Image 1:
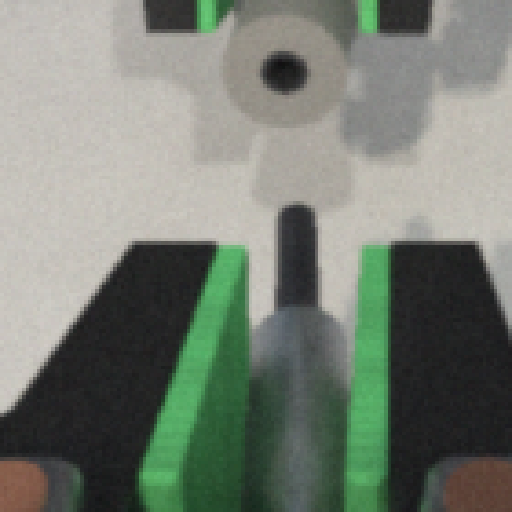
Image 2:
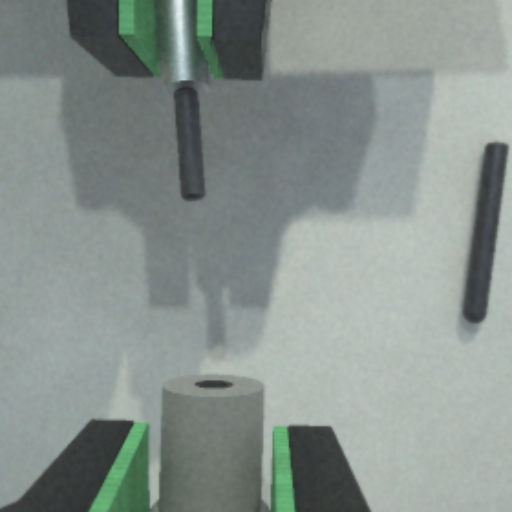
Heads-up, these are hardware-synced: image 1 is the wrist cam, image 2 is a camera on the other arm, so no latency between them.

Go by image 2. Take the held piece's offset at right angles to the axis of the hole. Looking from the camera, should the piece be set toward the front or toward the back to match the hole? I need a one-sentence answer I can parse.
It should be set toward the front.

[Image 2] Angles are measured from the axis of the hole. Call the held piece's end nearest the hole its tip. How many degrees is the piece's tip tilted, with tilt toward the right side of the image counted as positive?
6°

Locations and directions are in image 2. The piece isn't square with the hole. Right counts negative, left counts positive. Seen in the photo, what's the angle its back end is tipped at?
6°

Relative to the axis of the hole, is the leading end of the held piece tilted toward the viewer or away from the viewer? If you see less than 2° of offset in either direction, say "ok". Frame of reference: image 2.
ok
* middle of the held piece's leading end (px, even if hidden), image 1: (296, 216)
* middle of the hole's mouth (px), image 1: (284, 72)
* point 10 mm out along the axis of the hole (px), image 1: (275, 111)
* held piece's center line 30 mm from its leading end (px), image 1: (299, 463)
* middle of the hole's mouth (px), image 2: (213, 384)
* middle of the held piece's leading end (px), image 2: (193, 199)
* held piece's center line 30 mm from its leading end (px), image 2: (180, 18)
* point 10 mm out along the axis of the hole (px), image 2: (215, 321)
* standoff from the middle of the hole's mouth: 29 mm
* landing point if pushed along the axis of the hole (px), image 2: (187, 382)
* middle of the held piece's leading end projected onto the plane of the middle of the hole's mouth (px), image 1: (318, 79)

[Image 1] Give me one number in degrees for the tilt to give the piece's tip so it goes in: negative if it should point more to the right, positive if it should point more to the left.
-6°

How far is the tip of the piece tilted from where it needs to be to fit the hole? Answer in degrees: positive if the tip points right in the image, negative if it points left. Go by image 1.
-6°

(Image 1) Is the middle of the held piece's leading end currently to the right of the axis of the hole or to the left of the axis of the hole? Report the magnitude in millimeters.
right, 4 mm

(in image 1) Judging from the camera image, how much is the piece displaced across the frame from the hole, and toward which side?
4 mm toward the right
